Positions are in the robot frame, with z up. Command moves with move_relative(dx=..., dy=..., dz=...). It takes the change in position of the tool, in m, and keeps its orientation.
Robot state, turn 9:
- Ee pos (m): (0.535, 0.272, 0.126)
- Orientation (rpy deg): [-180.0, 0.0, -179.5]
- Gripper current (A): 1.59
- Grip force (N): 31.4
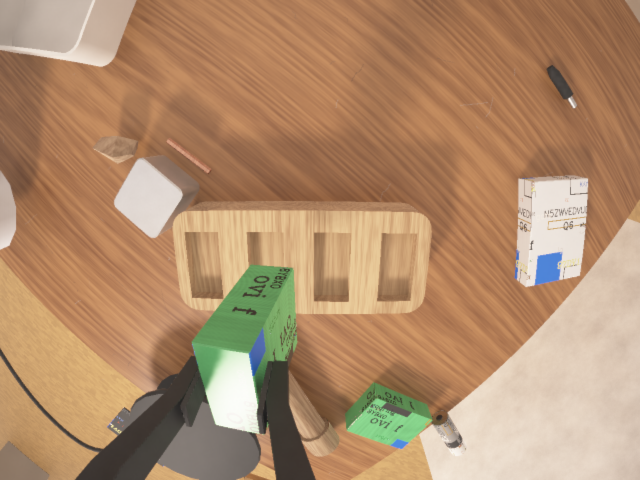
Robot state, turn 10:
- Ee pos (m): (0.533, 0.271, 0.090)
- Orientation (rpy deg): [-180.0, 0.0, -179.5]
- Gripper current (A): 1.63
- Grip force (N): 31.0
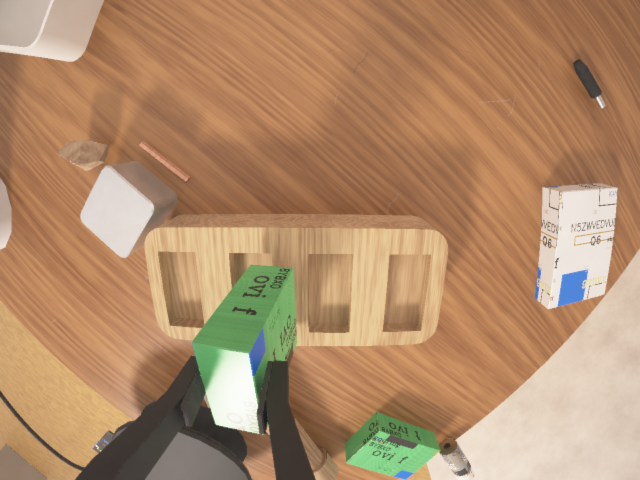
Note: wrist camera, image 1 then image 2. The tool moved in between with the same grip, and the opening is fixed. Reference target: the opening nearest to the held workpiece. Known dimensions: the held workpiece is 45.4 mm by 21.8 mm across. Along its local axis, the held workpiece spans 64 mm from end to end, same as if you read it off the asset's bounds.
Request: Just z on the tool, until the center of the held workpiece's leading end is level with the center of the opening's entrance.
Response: move_relative(dx=0.000, dy=0.000, dz=-0.007)

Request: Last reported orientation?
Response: [-180.0, 0.0, -179.5]

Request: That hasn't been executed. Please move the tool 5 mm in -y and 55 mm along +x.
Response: move_relative(dx=0.055, dy=-0.005, dz=0.000)

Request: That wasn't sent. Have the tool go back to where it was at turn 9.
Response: move_relative(dx=0.002, dy=0.001, dz=0.036)
